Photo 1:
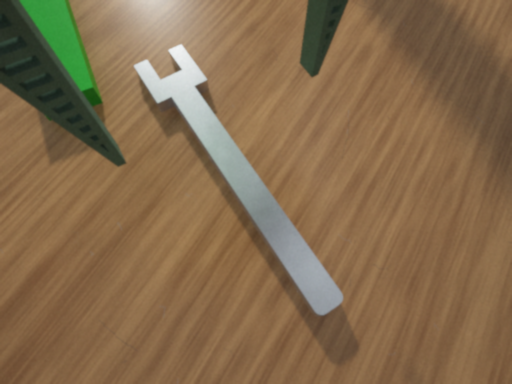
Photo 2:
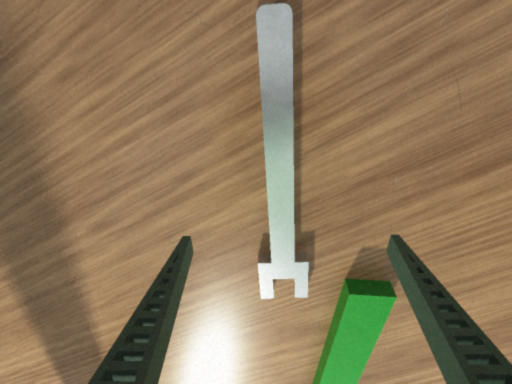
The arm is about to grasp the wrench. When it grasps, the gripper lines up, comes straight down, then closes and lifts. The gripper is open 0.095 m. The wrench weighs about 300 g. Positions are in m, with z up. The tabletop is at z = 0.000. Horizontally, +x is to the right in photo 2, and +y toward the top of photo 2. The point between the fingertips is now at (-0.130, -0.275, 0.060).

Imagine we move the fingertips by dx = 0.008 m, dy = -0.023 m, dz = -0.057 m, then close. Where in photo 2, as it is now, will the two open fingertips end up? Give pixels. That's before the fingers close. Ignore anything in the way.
(224, 213) and (365, 212)

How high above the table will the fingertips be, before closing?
0.004 m

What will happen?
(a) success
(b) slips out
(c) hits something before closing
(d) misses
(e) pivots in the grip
a
